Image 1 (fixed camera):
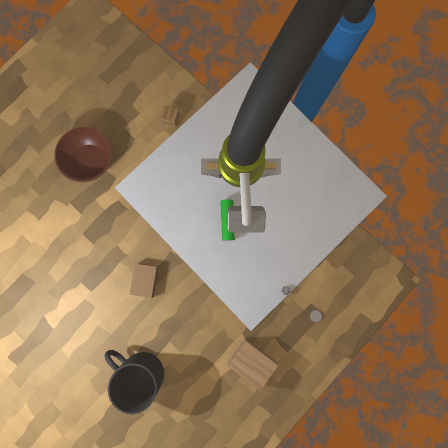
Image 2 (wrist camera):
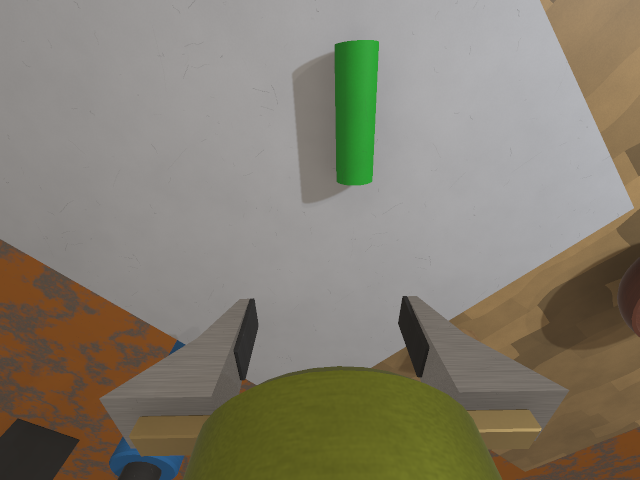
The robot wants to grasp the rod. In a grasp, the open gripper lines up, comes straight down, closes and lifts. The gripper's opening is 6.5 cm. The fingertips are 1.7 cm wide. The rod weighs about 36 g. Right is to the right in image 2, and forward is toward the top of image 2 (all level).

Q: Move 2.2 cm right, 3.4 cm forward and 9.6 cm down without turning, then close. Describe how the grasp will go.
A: It's held firmly, and lifts cleanly.
